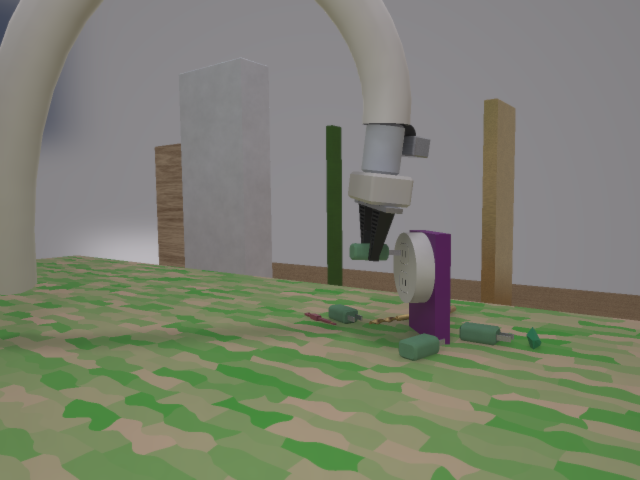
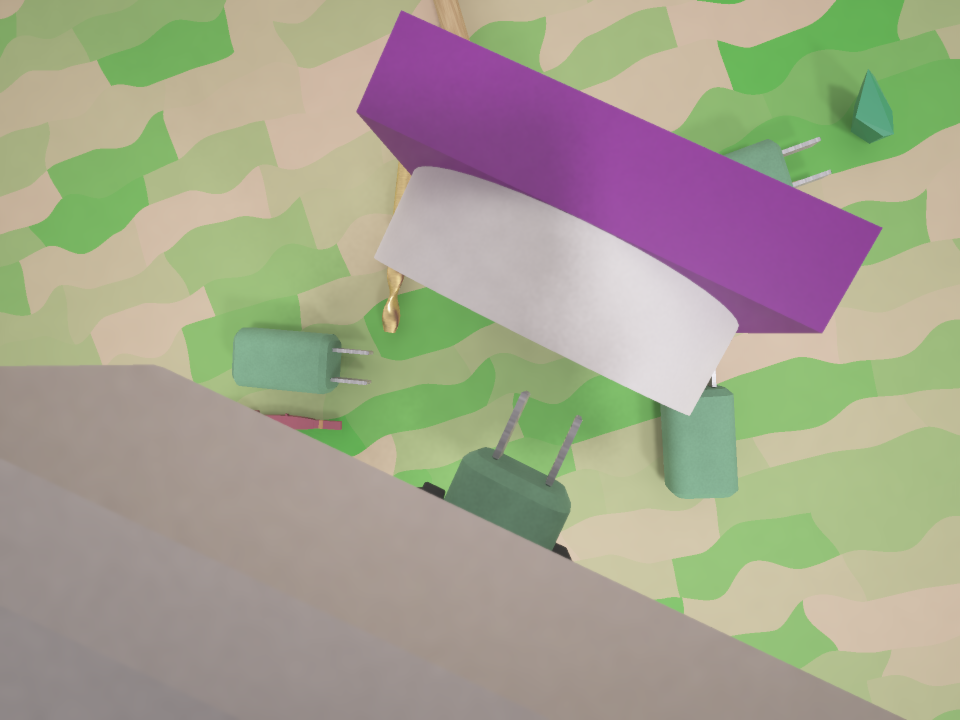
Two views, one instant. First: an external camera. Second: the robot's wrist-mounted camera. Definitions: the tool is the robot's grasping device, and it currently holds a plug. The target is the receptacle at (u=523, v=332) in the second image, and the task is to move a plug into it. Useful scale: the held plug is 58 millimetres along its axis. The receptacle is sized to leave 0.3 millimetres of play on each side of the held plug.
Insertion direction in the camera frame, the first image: [0.99, -0.02, 0.16]
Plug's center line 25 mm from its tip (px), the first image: [378, 252]
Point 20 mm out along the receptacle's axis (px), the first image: [388, 254]
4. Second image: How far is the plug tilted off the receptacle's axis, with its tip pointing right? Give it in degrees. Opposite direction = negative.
-2
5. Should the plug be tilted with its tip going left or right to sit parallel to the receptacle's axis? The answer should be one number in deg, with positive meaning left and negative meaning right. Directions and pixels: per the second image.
-2
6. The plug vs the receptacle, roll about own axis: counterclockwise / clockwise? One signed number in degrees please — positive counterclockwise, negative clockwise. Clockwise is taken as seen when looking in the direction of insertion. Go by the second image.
5
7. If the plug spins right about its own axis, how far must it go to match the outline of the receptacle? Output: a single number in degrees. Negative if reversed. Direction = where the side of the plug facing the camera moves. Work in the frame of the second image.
5
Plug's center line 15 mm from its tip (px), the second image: [524, 465]
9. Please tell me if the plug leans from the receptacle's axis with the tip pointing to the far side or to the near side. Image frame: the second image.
Far side
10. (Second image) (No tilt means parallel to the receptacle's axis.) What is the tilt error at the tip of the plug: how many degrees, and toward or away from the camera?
3° away from the camera
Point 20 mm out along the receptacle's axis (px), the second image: [483, 410]
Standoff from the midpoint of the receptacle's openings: 11.0 mm
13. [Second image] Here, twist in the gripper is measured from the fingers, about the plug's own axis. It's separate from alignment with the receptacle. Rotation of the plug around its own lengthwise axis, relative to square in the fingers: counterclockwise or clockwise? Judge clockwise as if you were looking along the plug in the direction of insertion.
Counterclockwise
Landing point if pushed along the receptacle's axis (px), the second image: [576, 359]
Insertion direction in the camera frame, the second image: [0.44, -0.89, -0.10]
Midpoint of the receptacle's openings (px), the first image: [403, 253]
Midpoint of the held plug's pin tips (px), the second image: [553, 403]
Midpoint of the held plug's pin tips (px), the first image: [398, 252]
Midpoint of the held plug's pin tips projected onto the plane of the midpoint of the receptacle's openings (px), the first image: [407, 252]
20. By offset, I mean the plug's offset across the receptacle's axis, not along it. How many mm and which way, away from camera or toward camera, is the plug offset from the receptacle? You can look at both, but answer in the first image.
13.3 mm toward the camera.
